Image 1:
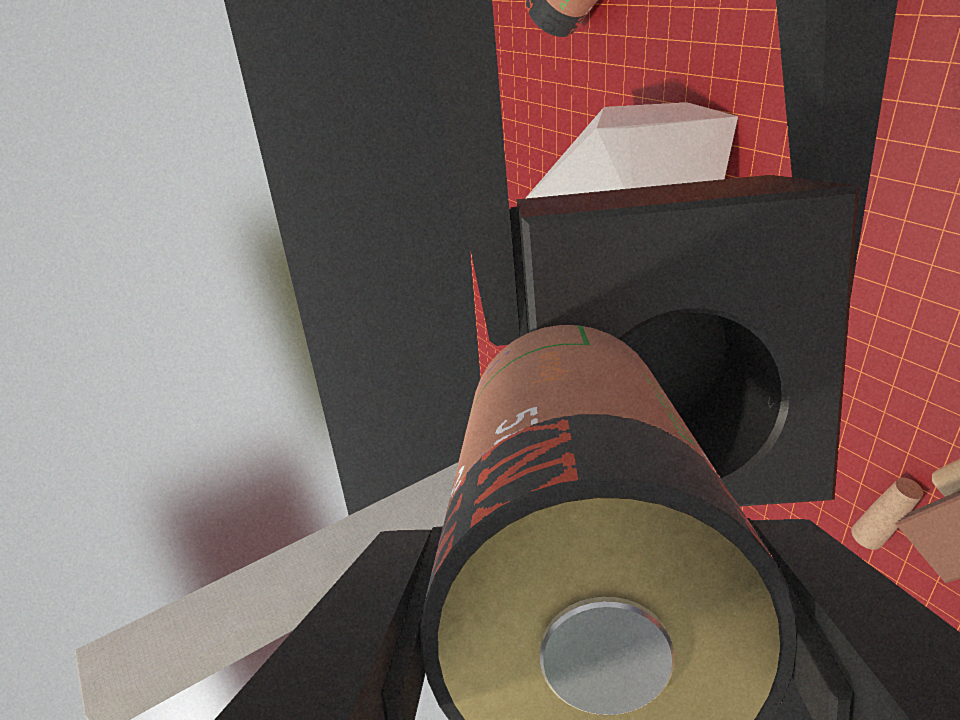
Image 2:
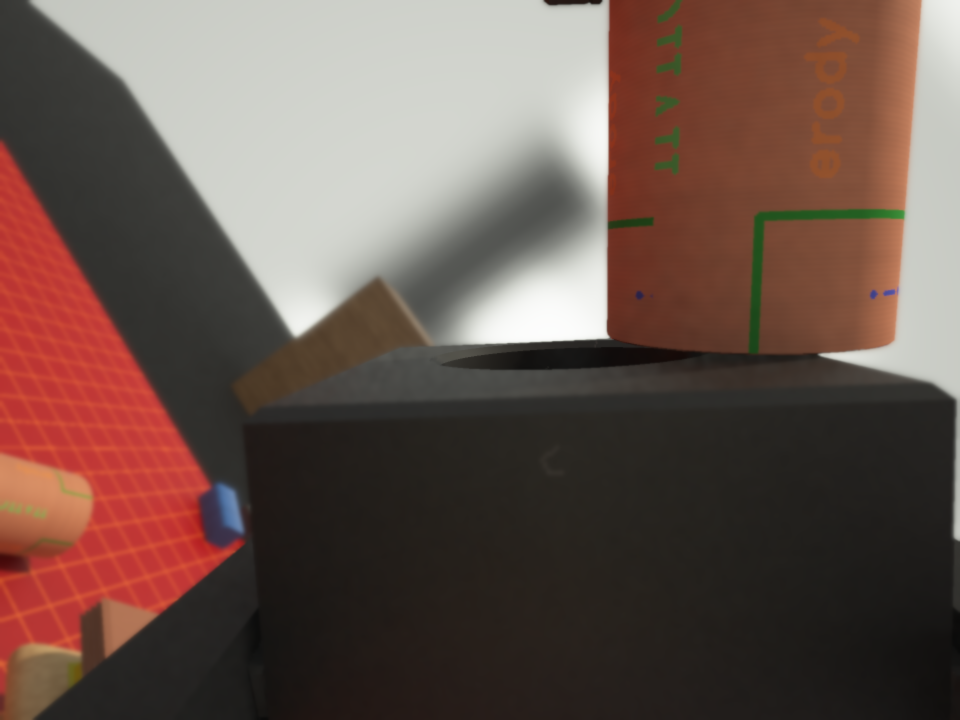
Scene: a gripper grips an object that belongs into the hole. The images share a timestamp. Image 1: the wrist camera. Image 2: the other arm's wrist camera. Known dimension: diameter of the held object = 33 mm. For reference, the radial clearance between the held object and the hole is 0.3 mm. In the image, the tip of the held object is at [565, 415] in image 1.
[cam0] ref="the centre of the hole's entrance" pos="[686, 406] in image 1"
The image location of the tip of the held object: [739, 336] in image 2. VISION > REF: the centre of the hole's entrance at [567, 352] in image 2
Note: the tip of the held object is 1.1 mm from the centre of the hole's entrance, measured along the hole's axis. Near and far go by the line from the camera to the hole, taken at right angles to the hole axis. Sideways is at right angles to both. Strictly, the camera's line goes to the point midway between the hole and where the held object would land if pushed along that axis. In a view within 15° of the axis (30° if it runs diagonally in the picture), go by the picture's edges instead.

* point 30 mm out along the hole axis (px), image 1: [746, 491]
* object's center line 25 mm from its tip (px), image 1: [575, 476]
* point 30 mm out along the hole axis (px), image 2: [558, 112]
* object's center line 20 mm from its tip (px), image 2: [746, 171]
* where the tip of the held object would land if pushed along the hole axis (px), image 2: [740, 345]
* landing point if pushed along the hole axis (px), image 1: [565, 413]

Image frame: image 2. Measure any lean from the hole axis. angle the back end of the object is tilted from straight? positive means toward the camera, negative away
+3°

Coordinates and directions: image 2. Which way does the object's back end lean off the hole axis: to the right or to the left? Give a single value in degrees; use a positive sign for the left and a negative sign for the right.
-2

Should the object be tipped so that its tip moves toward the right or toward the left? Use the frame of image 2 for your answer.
Its tip should move toward the right.

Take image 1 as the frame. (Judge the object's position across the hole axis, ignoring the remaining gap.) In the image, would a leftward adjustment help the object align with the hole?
No

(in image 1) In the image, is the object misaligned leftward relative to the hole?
Yes
